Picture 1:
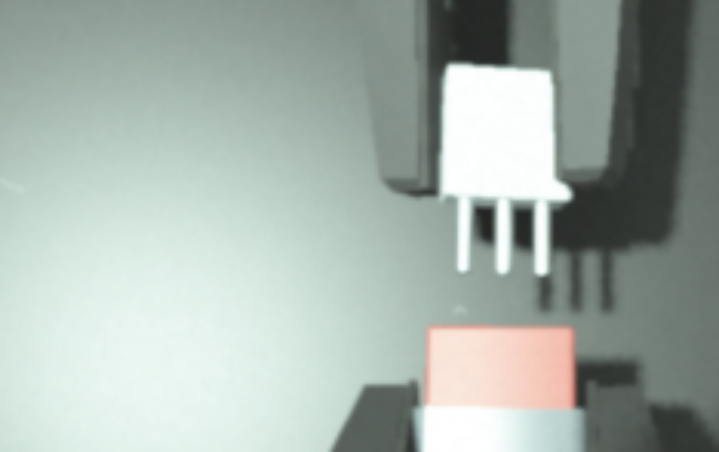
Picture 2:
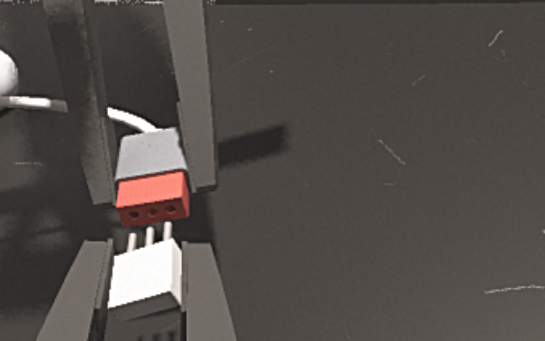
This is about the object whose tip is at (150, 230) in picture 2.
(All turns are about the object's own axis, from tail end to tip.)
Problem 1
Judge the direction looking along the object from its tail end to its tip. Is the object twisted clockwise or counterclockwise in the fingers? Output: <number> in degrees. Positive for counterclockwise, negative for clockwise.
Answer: 25.7
